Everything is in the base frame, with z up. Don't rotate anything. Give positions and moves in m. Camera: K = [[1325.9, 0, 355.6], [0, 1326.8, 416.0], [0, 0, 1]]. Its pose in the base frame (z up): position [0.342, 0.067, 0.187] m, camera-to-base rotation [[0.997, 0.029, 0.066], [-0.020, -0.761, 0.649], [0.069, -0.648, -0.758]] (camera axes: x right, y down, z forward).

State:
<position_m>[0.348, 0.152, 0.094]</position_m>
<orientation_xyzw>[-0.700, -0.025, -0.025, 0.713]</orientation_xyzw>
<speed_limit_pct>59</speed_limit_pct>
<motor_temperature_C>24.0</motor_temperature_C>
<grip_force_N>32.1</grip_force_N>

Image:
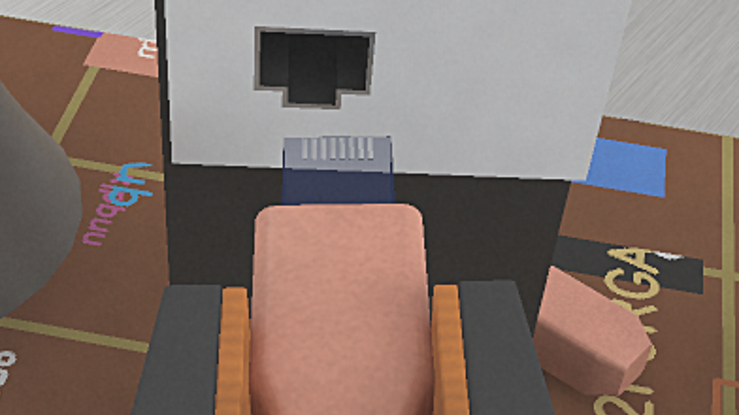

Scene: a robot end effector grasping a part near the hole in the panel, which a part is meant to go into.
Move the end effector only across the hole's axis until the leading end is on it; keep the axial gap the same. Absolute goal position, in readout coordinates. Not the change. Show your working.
Now at [0.348, 0.152, 0.094]
Move by [-0.003, 0.000, 0.004]
x: 0.348 - 0.003 = 0.345
y: 0.152 + 0.000 = 0.152
z: 0.094 + 0.004 = 0.098
=> [0.345, 0.152, 0.098]
